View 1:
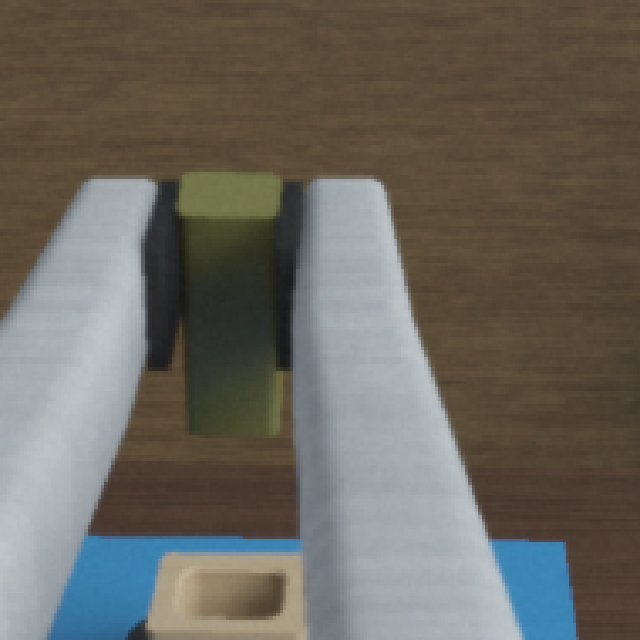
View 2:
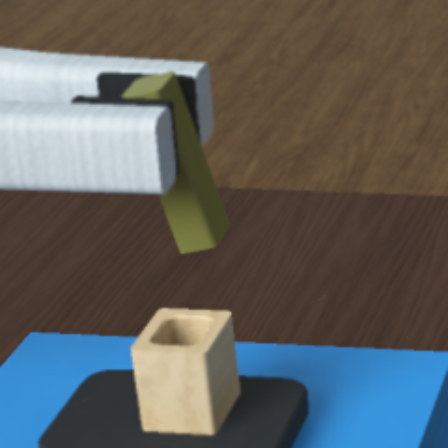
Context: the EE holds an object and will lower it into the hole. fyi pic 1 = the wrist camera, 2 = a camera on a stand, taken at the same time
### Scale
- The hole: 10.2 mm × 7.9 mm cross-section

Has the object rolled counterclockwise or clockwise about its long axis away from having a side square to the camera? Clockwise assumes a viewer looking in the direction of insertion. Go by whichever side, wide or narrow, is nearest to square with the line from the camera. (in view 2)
Clockwise
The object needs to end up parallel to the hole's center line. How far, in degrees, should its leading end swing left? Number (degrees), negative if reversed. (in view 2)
13
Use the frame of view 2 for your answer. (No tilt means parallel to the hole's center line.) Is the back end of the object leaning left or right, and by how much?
Left, 13°
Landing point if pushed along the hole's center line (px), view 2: [216, 332]
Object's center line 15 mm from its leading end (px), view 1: [231, 294]
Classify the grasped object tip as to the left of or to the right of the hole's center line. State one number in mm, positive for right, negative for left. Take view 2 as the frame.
6
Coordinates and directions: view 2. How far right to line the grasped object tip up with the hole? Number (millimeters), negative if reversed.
-6
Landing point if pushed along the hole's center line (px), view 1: [239, 556]
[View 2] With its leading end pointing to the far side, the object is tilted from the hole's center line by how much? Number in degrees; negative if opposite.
-3
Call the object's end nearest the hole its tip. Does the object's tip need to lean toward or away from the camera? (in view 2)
It needs to lean away from the camera.
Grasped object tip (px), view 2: [205, 238]
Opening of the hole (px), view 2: [182, 330]
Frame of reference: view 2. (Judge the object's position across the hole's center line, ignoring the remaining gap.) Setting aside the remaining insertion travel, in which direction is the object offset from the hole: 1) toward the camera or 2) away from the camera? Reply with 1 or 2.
1
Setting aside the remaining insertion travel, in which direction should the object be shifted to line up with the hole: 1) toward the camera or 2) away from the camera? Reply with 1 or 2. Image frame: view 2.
2
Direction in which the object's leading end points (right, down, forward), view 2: [0.26, 0.85, 0.46]
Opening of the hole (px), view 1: [231, 591]
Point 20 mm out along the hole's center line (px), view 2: [167, 219]
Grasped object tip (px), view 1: [234, 412]
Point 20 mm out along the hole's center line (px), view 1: [224, 417]
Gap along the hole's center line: 17 mm
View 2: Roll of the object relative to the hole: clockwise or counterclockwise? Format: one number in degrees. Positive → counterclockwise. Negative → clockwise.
1
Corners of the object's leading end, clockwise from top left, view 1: [191, 388], [281, 390], [278, 437], [185, 435]
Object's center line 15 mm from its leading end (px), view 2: [173, 153]
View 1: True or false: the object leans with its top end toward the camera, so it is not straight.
True
